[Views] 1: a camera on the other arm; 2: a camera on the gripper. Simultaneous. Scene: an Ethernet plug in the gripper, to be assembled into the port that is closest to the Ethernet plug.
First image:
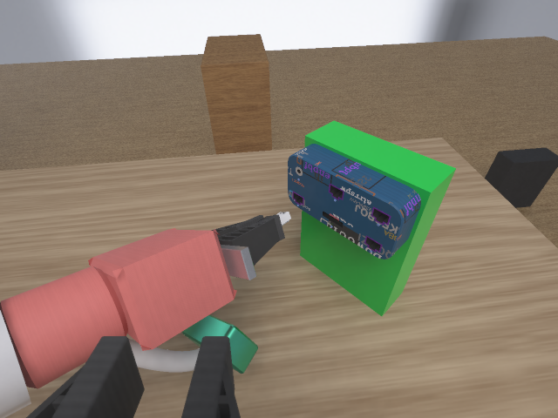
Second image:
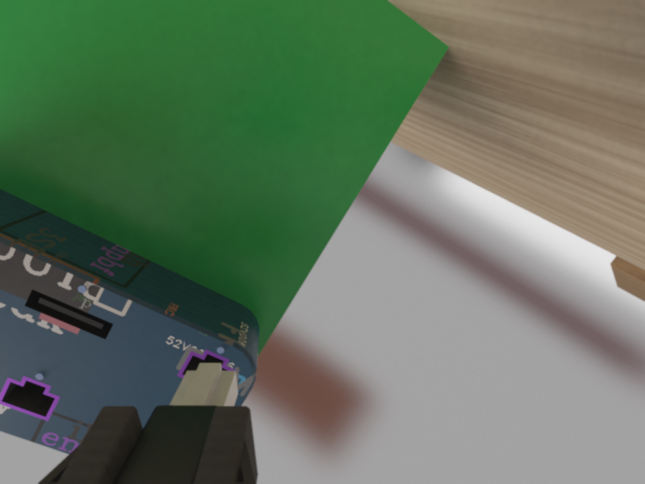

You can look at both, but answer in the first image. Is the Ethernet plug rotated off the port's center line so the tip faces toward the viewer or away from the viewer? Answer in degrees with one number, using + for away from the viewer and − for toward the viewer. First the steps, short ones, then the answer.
Tip at [285, 215]
10 mm back along its center line: [278, 220]
If it were straight, that would be at [277, 220]
The difference has a component of 0.8 px toward the viewer
At about 0.56 px/mm, that's 0.8 / 0.56 = 1.4 mm
Its back end leans asin(1.4 / 10) = 8° that way, so its tip points away from the viewer
Answer: 8

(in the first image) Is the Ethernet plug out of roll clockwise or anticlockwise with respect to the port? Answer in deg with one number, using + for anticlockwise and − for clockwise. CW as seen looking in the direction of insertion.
32

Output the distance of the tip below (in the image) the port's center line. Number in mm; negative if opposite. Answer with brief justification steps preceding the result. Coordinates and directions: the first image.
Tip at [285, 215], port at [298, 198]
Gap along the axis ≈ 16.3 mm
Pushed straight in, it lands at [298, 206]
Its miss has a component of 7.0 px toward the bottom of the picture
Scale that way ≈ 1.1 px/mm
Offset = 7.0 / 1.1 = 6.4 mm
Answer: 6.4

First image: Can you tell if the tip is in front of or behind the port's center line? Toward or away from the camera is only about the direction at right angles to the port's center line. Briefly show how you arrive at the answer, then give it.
The first image: tip at [285, 215], port at [298, 198]
The second image: tip at [213, 381], port at [206, 372]
Let g be the gap along the axis, d the offset away from the first image's camera, and s the offset downward in the first image
s ≈ 6.3 mm
In the first image it looks 17.6 mm out along the axis: 0.82 g + 0.57 d - 0.01 s = 17.6
In the second image it looks 1.6 mm out along the axis: 0.58 g - 0.51 d - 0.64 s = 1.6
Solving: g = 16.3 mm, d = 7.5 mm
Answer: behind
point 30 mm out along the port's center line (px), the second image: [183, 457]
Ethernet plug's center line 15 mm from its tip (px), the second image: [193, 430]
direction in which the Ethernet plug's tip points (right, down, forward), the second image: [0.02, -0.34, 0.94]
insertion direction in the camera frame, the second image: [-0.11, -0.29, 0.95]
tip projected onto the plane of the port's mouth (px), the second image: [221, 345]
